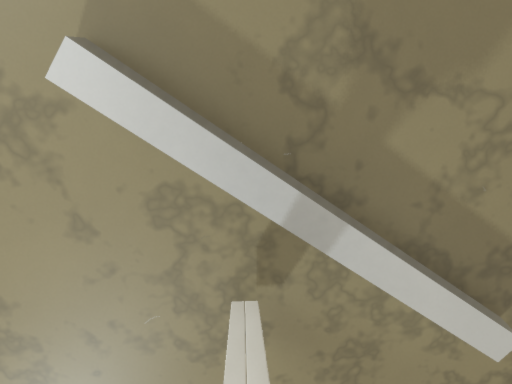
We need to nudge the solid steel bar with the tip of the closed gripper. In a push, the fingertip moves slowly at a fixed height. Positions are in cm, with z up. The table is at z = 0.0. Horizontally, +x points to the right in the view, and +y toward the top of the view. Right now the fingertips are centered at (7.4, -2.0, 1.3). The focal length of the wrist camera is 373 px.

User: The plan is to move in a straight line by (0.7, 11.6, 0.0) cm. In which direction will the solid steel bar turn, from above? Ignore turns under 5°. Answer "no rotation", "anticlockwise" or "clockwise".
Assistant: clockwise

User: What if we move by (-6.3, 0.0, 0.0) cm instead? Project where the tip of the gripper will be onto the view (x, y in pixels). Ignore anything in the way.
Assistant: (110, 325)
